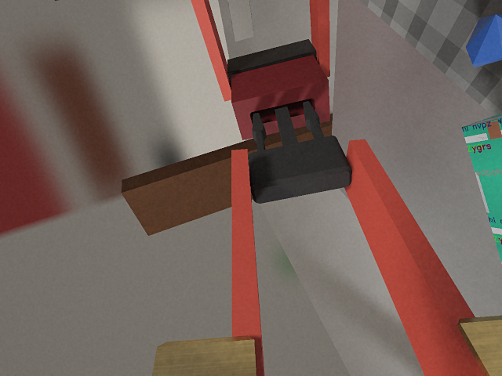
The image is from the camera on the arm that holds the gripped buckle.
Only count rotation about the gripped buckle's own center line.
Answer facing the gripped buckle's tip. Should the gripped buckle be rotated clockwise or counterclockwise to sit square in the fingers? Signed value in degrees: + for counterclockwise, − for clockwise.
+9.1
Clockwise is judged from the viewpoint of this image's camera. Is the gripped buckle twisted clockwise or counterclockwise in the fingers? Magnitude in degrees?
counterclockwise, 9.1 deg
